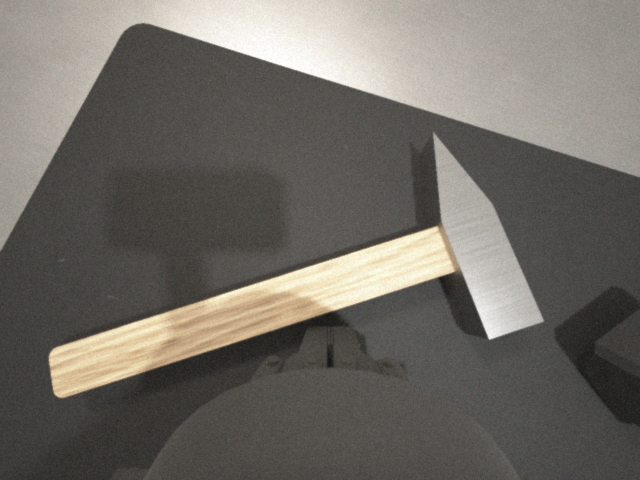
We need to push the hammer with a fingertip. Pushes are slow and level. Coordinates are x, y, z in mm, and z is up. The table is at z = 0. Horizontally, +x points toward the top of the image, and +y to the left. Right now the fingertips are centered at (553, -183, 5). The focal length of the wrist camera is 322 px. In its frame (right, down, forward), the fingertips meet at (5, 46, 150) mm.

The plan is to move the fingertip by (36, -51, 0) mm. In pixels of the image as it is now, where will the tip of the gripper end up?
(435, 261)

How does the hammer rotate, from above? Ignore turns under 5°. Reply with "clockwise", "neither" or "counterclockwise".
clockwise

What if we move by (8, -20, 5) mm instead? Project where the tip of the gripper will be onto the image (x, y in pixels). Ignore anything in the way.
(373, 319)
